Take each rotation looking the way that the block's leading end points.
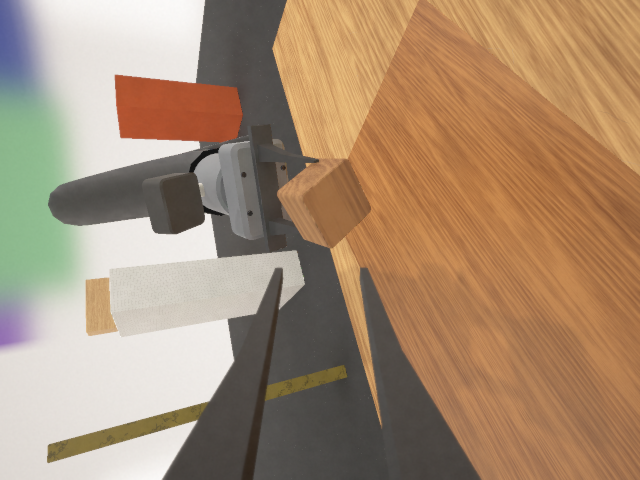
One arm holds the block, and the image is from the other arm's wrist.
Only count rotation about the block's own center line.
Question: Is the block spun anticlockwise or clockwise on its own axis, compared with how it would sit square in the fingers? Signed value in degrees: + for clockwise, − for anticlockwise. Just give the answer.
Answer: +25

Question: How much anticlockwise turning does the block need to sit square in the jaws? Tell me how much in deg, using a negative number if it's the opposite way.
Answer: +25
